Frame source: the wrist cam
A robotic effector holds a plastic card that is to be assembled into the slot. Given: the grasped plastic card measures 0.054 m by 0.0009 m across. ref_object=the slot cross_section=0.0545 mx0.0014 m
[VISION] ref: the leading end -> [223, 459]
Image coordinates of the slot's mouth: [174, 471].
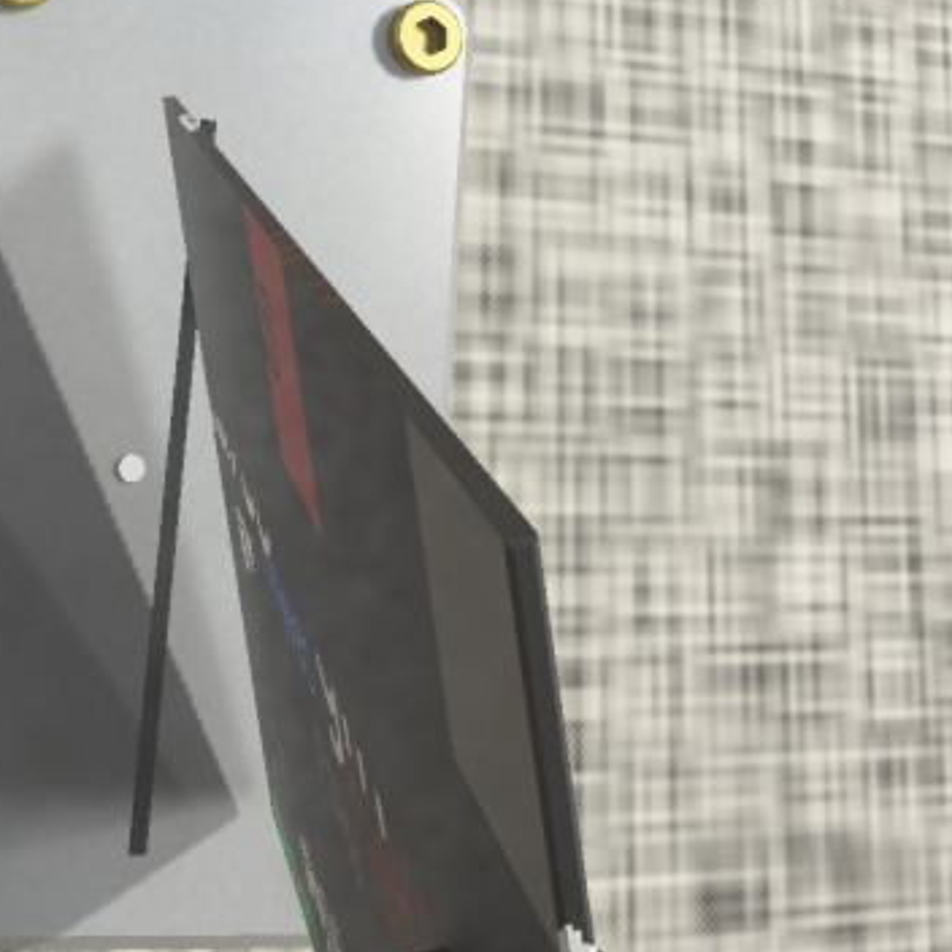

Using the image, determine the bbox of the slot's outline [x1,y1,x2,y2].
[129, 129, 215, 842]
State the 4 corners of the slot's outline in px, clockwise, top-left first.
[198, 129], [215, 132], [147, 842], [129, 842]
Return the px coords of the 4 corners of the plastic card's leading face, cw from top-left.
[164, 116], [177, 113], [281, 791], [269, 794]
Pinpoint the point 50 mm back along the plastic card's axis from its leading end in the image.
[368, 818]
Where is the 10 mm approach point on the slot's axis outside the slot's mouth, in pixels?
[218, 481]
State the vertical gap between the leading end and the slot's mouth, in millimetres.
8.0 mm
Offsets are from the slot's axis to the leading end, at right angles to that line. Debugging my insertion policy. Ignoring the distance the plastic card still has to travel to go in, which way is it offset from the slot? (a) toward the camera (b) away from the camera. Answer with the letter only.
b
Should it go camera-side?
Yes.
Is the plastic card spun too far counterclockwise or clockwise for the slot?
Counterclockwise
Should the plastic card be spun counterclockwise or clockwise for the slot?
Clockwise
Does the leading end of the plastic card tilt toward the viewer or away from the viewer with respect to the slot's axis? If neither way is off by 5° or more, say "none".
away
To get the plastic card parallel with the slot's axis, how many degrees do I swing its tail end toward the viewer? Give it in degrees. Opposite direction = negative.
-8.8
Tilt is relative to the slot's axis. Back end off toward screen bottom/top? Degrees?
Toward screen bottom, 16.8°
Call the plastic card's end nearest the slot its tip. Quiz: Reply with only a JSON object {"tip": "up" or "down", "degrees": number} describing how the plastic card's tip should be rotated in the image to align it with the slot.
{"tip": "down", "degrees": 16.8}
